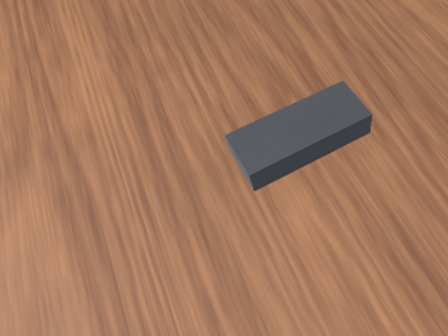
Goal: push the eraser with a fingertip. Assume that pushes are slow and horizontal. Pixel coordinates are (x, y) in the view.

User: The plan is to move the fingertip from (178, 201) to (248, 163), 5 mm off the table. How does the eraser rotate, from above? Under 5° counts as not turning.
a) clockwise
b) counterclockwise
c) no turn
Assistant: c
